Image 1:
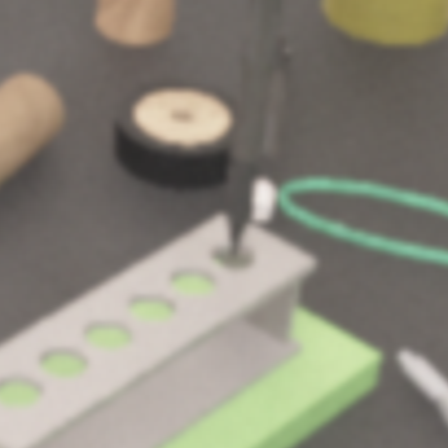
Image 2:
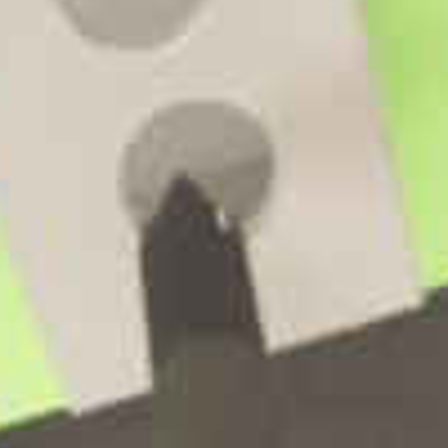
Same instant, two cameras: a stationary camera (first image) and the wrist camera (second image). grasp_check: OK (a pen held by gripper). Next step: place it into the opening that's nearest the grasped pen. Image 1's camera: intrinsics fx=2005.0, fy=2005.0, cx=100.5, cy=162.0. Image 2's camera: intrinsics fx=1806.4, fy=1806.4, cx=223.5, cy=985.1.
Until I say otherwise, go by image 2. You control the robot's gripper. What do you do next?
Move the pen 1.9 mm away from the viewer. Then guide it straight in.

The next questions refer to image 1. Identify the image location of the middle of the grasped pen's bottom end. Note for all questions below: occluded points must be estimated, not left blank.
x=233, y=257

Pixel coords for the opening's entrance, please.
x=233, y=255

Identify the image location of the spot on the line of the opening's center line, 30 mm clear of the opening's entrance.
x=242, y=180

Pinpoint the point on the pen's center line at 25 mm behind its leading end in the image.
x=241, y=194

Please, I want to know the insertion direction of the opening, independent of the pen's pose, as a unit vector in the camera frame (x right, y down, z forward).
[-0.06, 0.83, 0.55]

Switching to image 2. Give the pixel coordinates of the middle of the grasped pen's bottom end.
x=180, y=173

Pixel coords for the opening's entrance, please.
x=200, y=185

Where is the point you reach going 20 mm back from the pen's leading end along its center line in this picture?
x=194, y=271

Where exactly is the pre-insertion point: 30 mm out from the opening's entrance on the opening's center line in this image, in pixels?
x=226, y=334

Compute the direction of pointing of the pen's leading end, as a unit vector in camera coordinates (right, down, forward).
[-0.08, -0.73, 0.68]

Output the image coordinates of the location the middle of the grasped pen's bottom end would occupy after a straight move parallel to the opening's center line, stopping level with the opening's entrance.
x=179, y=168

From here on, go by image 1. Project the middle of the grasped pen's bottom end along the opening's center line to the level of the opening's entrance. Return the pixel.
x=232, y=260

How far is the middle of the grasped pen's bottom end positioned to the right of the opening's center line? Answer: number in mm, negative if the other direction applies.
0.0
